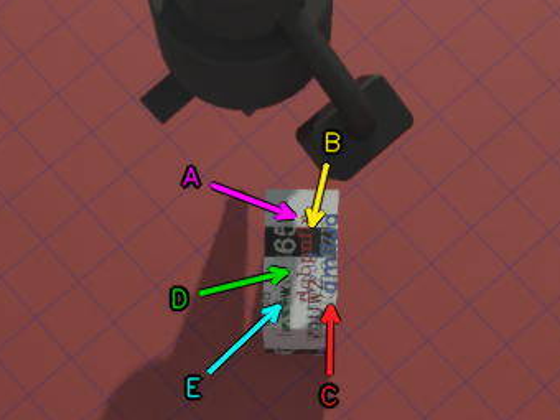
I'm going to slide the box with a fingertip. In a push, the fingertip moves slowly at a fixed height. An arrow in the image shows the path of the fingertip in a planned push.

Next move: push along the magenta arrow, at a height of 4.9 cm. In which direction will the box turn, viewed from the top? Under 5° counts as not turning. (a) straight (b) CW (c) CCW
b
